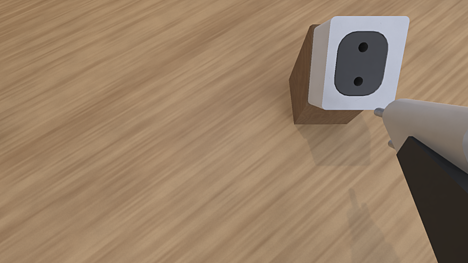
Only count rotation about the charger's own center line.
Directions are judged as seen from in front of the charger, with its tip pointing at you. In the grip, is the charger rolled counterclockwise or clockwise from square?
Clockwise
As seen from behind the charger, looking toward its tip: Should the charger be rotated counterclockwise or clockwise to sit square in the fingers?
Clockwise
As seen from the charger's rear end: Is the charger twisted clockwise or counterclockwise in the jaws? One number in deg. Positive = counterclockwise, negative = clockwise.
29
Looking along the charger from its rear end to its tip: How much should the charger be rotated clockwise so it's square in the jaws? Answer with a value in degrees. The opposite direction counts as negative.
29
